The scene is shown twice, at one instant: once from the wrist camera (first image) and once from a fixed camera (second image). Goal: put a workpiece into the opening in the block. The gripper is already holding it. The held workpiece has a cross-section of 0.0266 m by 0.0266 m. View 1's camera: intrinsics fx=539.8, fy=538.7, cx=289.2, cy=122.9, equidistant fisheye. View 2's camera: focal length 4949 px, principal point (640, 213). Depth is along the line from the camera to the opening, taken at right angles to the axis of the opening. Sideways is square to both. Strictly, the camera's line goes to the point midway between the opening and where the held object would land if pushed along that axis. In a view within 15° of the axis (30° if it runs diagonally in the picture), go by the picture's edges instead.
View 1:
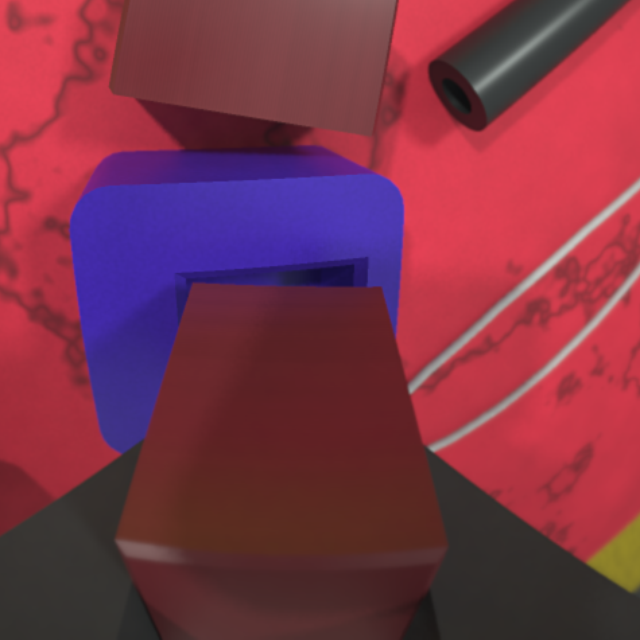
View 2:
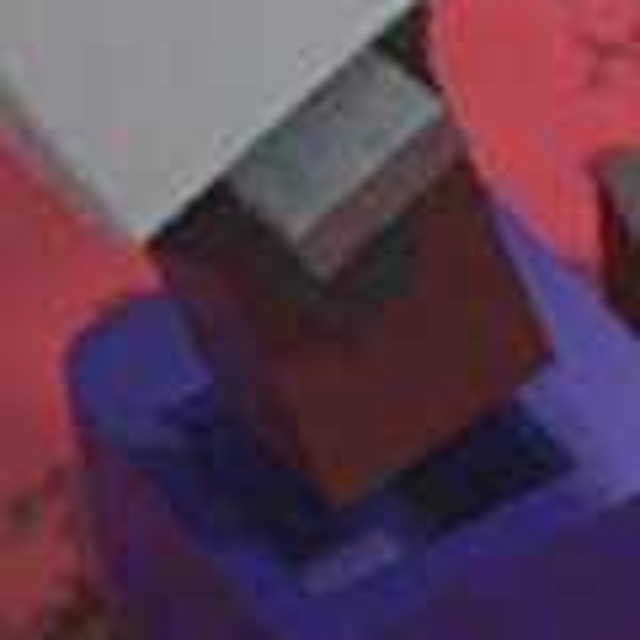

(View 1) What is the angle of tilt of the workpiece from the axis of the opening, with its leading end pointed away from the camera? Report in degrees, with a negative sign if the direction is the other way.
-3

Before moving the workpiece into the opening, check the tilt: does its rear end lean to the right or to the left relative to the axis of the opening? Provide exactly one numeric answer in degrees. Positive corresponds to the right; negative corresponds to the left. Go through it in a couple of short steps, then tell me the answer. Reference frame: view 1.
Leading end at (285, 354)
30 mm back along its center line: (282, 516)
If it were straight, that would be at (352, 485)
The difference has a component of 78.3 px to the left
At about 9.17 px/mm, that's 78.3 / 9.17 = 8.5 mm
Its rear end leans asin(8.5 / 30) = 16° that way, so its leading end points to the right
Final answer: -16

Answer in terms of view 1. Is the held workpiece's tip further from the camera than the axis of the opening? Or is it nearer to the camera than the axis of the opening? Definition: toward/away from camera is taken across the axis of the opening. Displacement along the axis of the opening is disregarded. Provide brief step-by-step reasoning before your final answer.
View 1: leading end at (285, 354), opening at (275, 351)
View 2: leading end at (388, 384), opening at (365, 440)
Let g be the gap along the axis, d the offset away from view 1's camera, and s the offset to the right in view 1
s ≈ 1.2 mm
In view 1 it looks 1.0 mm out along the axis: 0.54 g + 0.84 d - 0.01 s = 1.0
In view 2 it looks 5.3 mm out along the axis: 0.67 g - 0.54 d - 0.51 s = 5.3
Solving: g = 6.5 mm, d = -2.9 mm
Final answer: Nearer

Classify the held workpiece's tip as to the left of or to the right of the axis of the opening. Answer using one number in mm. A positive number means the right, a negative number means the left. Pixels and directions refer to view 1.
1.2
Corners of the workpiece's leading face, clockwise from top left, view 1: (200, 285), (373, 288), (359, 409), (210, 406)
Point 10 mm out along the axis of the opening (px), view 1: (290, 383)
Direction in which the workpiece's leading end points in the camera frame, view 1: [0.01, -0.26, 0.97]
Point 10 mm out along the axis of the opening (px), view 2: (357, 373)
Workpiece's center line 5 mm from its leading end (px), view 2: (371, 348)
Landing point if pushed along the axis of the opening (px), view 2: (393, 427)
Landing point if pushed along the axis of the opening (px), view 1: (276, 335)

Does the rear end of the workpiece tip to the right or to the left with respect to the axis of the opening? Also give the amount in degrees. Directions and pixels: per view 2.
Left, 14 deg

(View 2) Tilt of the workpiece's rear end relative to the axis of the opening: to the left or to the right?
Left

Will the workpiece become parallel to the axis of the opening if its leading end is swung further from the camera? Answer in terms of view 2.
Yes
